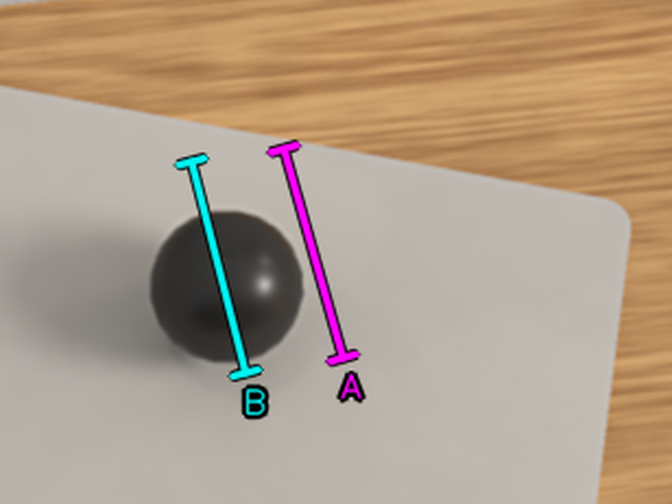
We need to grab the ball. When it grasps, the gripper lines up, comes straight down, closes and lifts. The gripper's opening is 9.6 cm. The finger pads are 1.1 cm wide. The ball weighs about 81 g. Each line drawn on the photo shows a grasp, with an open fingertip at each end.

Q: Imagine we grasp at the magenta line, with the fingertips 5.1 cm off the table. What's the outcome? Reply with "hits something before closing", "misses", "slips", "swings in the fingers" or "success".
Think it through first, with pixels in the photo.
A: Open fingertips: [283, 148] and [343, 357]
Way in: clear.
Between the pads: nothing. They close 0.4 cm to the side of it.
Answer: misses
